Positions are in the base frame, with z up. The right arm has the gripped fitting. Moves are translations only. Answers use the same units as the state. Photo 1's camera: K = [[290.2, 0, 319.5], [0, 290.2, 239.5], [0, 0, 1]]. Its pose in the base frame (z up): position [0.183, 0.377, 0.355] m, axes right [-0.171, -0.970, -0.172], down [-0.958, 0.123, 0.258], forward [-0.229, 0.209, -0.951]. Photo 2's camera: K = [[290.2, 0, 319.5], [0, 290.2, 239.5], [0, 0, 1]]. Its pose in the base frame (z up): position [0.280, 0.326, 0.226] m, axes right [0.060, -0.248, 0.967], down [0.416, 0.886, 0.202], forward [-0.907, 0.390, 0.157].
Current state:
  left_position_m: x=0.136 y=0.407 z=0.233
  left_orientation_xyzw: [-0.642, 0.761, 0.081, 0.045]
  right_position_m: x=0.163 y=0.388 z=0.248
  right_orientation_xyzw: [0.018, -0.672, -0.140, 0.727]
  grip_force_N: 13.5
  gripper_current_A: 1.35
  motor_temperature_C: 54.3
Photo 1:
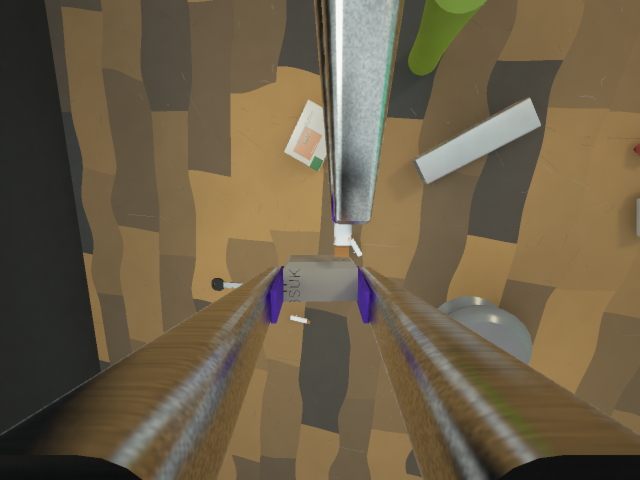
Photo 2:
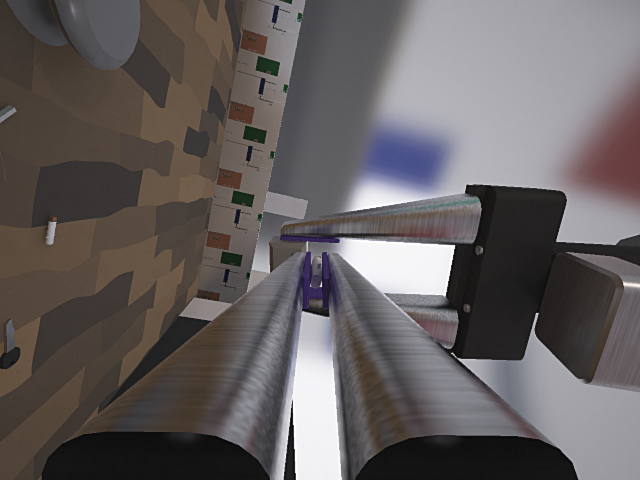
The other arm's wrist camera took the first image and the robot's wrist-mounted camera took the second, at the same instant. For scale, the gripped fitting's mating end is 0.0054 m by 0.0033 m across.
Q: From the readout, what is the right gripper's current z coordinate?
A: 0.248 m
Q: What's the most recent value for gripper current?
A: 1.35 A
